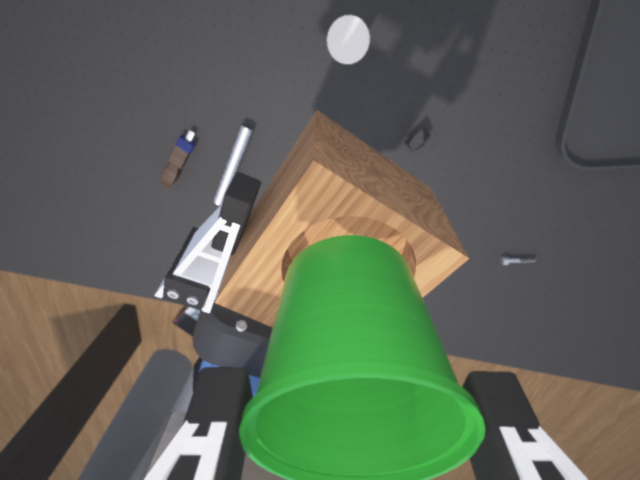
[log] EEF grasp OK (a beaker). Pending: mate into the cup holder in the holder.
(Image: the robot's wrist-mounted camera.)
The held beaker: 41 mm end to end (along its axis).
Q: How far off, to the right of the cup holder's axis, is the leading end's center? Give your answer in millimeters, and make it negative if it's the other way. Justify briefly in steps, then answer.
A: Leading end at (348, 286), cup holder at (348, 273)
Gap along the axis ≈ 11.9 mm
Pushed straight in, it lands at (345, 258)
Its miss has a component of 1.1 px left
Scale that way ≈ 3.27 px/mm
Offset = 1.1 / 3.27 = 0.3 mm
So: -0.3
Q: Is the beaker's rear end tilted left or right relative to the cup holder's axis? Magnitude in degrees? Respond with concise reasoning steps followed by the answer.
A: Leading end at (348, 286)
30 mm back along its center line: (355, 388)
If it were straight, that would be at (355, 388)
The difference has a component of 0.2 px left
At about 4.93 px/mm, that's 0.2 / 4.93 = 0.0 mm
Its rear end leans asin(0.0 / 30) = 0° that way
So: 0 degrees
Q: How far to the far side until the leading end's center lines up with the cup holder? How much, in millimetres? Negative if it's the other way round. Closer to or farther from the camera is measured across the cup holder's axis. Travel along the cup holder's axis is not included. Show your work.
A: Leading end at (348, 286), cup holder at (348, 273)
Gap along the axis ≈ 11.9 mm
Pushed straight in, it lands at (345, 258)
Its miss has a component of 14.5 px to the near side
Scale that way ≈ 2.49 px/mm
Offset = 14.5 / 2.49 = 5.8 mm
So: 5.8
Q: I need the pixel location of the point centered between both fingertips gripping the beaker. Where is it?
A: (355, 387)
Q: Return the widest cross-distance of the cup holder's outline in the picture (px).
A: 135
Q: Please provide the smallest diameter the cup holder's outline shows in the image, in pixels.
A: 101
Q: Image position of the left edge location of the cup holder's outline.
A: (282, 277)
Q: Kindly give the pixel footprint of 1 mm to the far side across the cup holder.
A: 2.4
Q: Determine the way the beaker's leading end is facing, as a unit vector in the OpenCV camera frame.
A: [0.01, -0.59, 0.81]
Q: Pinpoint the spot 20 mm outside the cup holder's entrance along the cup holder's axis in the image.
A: (352, 323)
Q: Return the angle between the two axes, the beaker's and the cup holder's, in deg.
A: 0
